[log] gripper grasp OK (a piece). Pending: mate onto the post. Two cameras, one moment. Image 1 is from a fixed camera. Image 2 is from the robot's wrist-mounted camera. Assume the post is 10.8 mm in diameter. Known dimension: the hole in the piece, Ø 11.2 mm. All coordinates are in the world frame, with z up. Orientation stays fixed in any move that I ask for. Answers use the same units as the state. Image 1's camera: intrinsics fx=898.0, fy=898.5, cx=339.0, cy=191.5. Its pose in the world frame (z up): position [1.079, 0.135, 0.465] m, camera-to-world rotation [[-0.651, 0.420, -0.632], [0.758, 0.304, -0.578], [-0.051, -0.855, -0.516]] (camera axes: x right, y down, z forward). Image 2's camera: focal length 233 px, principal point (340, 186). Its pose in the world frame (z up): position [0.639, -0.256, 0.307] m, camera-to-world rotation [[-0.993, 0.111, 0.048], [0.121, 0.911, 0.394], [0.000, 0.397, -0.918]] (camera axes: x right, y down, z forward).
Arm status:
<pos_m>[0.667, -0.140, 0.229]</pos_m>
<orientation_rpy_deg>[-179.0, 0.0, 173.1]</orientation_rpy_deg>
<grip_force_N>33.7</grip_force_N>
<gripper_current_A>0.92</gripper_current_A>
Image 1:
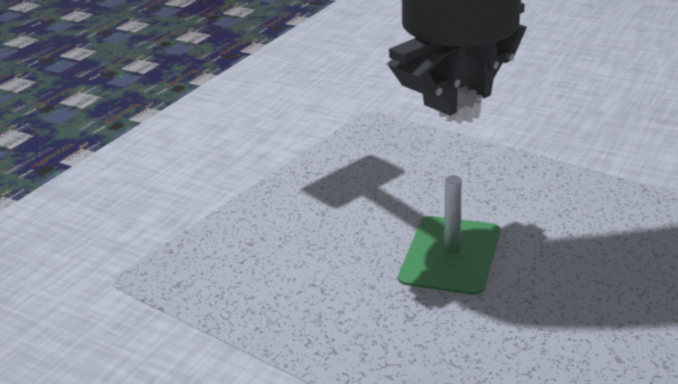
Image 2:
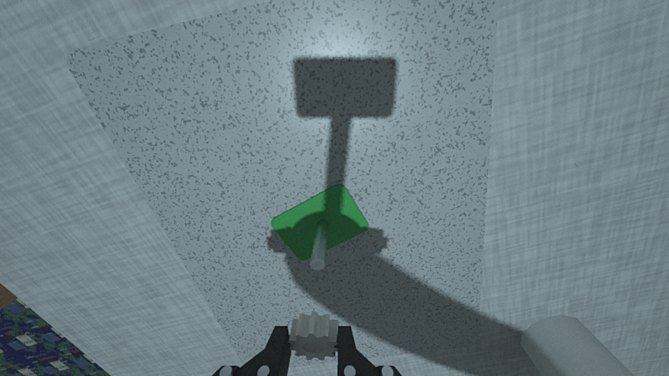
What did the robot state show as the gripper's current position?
[0.667, -0.140, 0.229]
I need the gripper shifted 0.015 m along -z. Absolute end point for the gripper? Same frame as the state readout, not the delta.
[0.667, -0.140, 0.214]
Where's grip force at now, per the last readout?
33.7 N
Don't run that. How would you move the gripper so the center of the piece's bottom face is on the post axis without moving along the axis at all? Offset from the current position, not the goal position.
[0.003, -0.001, 0.000]
